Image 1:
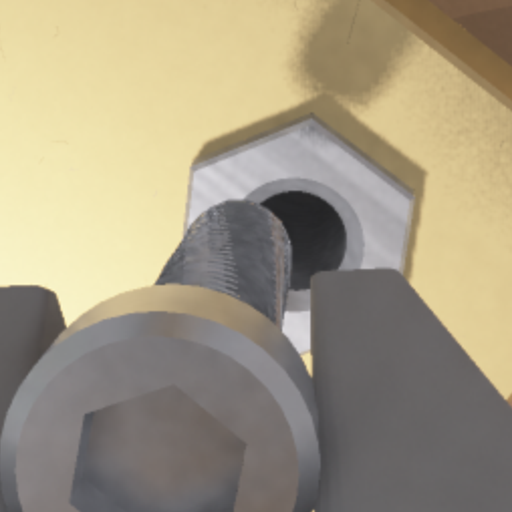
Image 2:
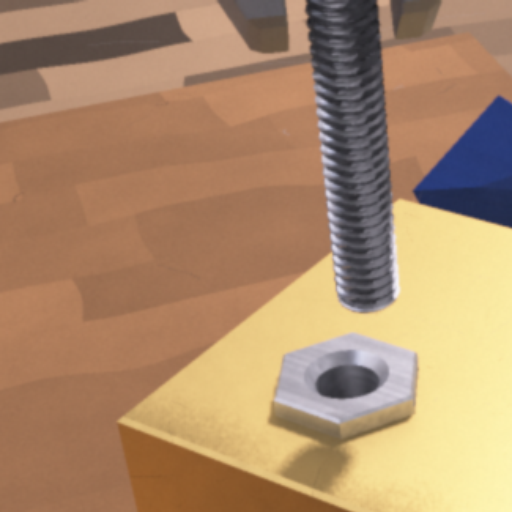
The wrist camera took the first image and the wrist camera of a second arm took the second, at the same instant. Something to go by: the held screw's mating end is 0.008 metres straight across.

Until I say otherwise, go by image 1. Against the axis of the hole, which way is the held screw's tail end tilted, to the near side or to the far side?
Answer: Near side
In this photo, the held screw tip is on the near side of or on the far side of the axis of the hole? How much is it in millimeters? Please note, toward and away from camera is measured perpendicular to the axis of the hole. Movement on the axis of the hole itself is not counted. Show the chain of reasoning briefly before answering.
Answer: Image 1: tip at (238,253), hole at (294,245)
Image 2: tip at (368,295), hole at (346,374)
Let g be the gap along the axis, d the offset away from image 1's camera, and s the offset to the right in image 1
s ≈ -4.1 mm
In image 1 it looks 1.0 mm out along the axis: 0.27 g + 0.96 d + 0.06 s = 1.0
In image 2 it looks 9.3 mm out along the axis: 0.83 g + 0.55 d + 0.1 s = 9.3
Solving: g = 13.3 mm, d = -2.4 mm
So: 2.4 mm to the near side
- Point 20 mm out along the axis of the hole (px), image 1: (285,324)
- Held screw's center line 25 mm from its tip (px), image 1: (211,326)
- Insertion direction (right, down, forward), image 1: [-0.02, -0.29, 0.96]
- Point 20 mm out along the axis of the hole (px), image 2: (333,238)
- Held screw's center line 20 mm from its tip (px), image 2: (355,154)
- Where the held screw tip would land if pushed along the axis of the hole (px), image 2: (375,385)
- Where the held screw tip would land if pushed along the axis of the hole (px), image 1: (248,207)
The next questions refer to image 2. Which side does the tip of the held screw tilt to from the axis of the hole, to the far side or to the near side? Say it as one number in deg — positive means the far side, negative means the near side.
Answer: 6
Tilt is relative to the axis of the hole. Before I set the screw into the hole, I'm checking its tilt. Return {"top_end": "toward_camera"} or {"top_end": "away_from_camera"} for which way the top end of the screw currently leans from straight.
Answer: {"top_end": "toward_camera"}
